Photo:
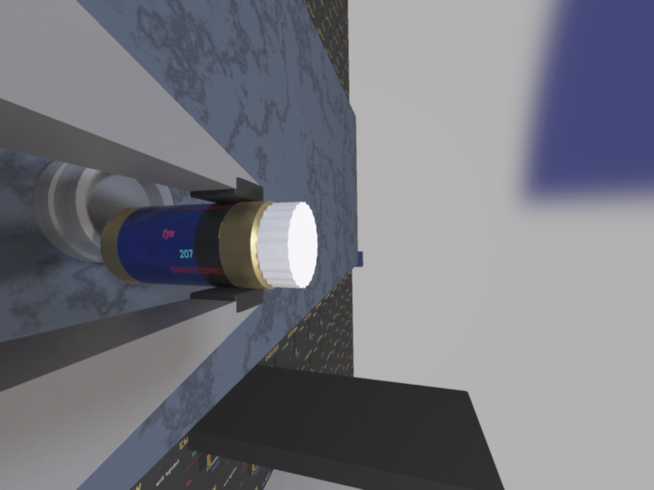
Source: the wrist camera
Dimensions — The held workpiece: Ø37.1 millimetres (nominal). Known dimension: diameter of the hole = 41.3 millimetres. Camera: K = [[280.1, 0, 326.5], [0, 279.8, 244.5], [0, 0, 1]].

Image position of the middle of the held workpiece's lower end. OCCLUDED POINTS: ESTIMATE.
(136, 245)

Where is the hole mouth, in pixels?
(134, 207)

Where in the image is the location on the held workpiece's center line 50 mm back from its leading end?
(224, 245)

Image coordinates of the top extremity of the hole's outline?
(130, 165)

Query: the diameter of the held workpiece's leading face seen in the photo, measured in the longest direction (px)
67 px

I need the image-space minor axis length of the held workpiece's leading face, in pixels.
62 px

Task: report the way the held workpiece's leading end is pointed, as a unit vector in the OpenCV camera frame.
[-0.97, 0.00, 0.26]

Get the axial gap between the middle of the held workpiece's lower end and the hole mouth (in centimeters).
0.33 cm

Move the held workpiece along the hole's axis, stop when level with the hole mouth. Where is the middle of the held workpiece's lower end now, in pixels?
(131, 245)

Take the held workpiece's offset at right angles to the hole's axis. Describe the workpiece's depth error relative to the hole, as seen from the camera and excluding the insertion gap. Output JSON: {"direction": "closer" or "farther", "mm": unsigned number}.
{"direction": "closer", "mm": 3.2}

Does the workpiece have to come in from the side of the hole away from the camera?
No

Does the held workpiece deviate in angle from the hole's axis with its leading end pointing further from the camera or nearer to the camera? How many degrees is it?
0°
